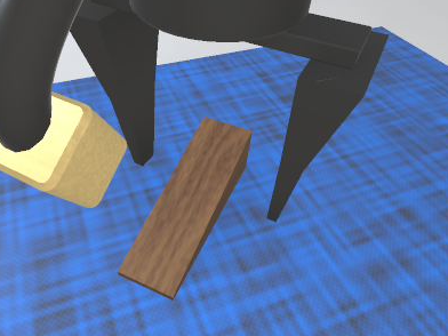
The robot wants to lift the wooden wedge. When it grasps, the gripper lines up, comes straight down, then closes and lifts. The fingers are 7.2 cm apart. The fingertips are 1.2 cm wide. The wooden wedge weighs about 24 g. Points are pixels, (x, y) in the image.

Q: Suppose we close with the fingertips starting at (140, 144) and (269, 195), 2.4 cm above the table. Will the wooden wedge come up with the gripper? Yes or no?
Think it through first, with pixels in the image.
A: Way in: clear.
Between the pads: nothing. They close 0.4 cm short of it.
Answer: No
